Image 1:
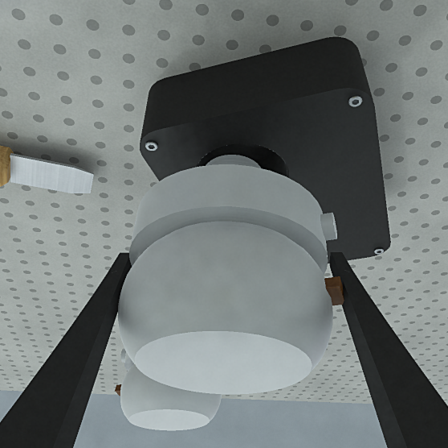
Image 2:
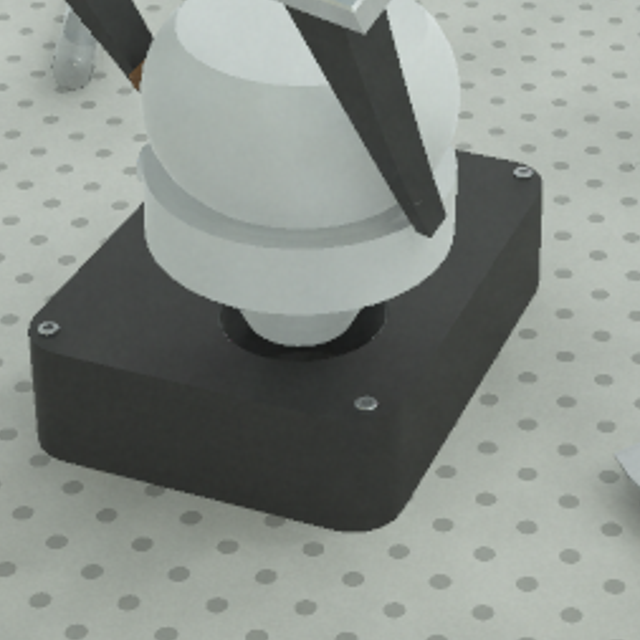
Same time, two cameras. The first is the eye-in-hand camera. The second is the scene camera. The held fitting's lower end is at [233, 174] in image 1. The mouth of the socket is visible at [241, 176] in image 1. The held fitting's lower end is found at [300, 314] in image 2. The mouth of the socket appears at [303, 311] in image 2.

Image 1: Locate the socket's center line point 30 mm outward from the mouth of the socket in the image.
[242, 250]
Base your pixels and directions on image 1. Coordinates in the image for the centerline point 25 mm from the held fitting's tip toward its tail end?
[229, 236]
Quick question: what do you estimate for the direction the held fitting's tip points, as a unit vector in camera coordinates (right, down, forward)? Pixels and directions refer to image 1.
[0.02, -0.75, 0.66]
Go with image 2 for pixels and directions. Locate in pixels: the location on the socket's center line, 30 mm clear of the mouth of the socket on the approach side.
[300, 179]
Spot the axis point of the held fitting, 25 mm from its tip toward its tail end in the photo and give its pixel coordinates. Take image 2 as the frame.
[300, 205]
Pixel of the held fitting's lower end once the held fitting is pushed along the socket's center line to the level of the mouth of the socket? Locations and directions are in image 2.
[300, 327]
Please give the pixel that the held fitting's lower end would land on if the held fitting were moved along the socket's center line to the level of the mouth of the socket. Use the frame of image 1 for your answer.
[233, 168]
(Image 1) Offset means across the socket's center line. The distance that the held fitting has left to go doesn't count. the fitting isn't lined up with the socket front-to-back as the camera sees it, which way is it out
forward, toward the camera
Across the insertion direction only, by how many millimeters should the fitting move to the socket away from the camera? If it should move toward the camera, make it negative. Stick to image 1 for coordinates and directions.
+4.4 mm
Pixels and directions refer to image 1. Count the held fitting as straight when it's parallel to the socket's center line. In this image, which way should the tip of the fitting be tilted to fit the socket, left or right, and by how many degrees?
Left, 2 degrees
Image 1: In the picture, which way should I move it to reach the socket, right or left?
right
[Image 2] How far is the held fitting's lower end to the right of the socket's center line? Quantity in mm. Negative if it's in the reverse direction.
-0.6
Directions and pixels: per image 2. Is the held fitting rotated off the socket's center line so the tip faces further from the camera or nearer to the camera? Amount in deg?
2° further
